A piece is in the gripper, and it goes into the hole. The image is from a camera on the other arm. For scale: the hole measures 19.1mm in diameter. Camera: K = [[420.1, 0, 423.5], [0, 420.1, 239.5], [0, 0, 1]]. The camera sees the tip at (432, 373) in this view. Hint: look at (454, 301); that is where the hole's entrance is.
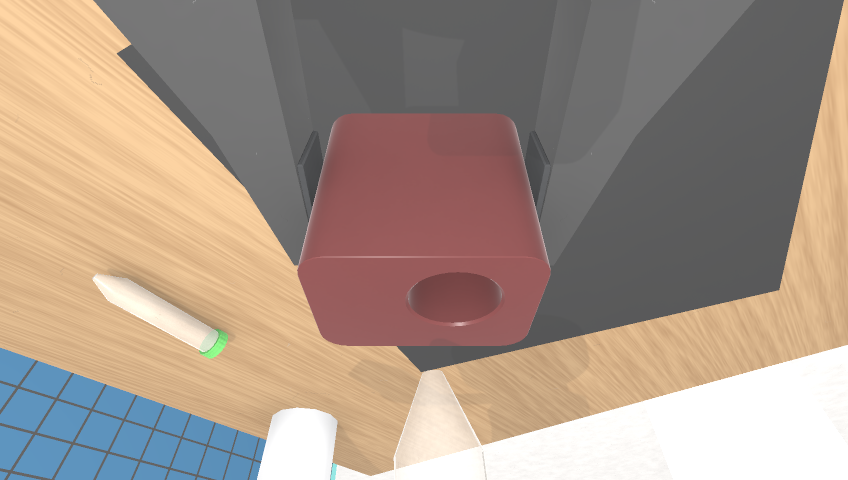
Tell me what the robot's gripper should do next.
Swing the piece's back end 4 deg to the left and 6 deg toward the viewer, pivoting on its tip. Shift the piece 5 mm to the right and 11 mm toward the viewer. Then slide it straight in.
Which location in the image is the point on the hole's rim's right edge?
(502, 300)
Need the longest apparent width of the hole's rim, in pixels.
94
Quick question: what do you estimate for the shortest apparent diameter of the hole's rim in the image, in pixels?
51
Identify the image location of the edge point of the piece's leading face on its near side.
(432, 369)
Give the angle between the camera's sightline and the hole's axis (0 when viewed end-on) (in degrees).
58
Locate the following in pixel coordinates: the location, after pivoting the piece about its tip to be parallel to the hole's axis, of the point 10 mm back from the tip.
(433, 423)
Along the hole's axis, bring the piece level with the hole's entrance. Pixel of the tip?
(431, 328)
